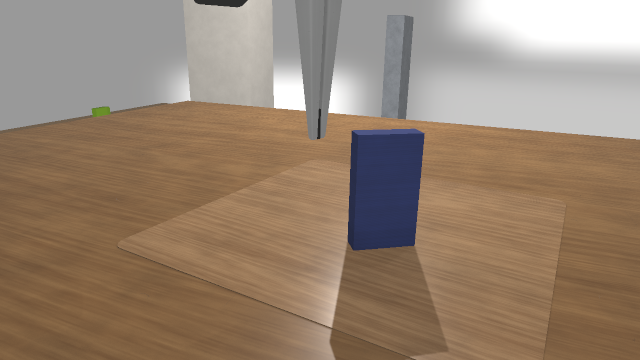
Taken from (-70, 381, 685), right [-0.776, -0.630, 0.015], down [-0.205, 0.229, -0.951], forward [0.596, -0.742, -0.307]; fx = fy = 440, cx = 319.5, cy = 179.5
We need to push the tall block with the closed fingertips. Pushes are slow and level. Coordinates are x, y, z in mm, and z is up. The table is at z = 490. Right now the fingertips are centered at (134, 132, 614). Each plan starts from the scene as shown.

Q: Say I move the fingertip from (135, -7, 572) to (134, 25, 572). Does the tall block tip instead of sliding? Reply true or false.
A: true

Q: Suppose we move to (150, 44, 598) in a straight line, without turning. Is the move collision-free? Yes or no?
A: No
